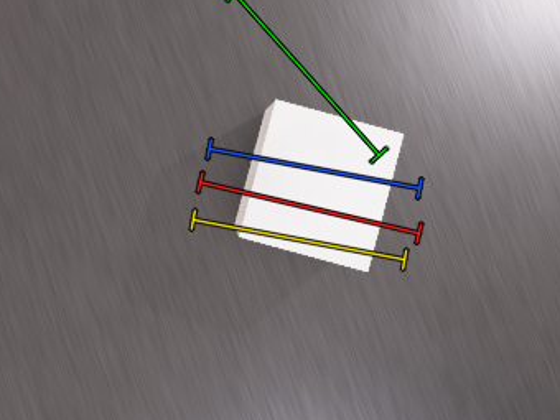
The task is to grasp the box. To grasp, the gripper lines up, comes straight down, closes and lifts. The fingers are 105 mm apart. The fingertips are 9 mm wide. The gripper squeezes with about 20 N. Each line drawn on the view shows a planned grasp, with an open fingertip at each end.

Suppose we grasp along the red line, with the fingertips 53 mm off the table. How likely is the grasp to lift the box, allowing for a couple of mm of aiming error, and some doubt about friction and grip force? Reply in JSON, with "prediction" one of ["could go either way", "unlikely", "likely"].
{"prediction": "likely"}
